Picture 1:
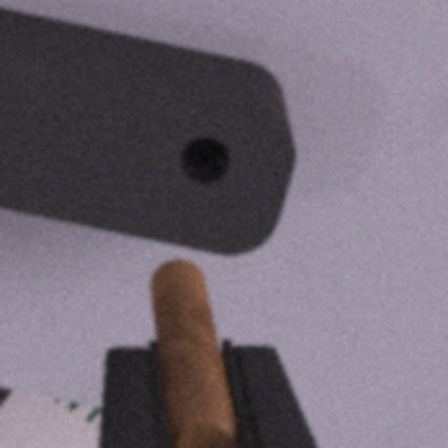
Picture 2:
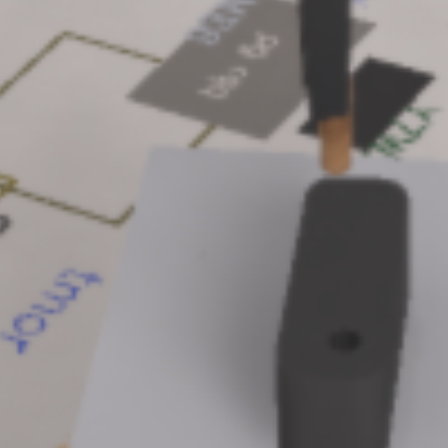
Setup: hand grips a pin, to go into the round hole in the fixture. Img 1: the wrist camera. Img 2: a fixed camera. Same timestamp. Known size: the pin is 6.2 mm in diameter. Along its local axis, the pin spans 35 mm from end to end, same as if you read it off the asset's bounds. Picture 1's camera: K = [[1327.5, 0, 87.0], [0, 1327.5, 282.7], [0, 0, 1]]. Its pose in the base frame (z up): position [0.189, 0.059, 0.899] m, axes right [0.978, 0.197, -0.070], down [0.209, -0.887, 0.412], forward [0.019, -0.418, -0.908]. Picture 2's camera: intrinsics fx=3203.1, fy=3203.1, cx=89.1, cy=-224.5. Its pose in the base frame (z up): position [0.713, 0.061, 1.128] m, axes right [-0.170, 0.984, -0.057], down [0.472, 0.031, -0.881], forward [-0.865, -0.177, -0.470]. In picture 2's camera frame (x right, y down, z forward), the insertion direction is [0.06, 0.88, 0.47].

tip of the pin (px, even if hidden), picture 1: (177, 282)
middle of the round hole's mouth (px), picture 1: (205, 160)
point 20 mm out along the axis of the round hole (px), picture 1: (206, 213)
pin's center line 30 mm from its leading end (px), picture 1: (199, 419)
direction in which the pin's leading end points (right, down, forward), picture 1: [-0.01, -0.41, 0.91]
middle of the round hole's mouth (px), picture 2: (343, 340)
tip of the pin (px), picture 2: (335, 166)
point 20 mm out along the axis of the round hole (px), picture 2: (341, 259)
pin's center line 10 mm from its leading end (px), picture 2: (335, 126)
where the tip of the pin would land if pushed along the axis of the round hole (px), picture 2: (339, 330)
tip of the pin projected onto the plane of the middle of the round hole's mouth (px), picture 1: (179, 163)
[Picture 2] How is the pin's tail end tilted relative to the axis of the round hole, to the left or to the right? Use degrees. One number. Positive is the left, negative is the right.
-0.5
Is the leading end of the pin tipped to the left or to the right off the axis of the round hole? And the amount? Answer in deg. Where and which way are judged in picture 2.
left, 0.5°
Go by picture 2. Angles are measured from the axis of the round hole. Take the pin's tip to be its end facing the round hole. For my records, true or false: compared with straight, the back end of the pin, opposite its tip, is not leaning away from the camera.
True
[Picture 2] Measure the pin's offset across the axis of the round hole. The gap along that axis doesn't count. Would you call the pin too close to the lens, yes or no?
No
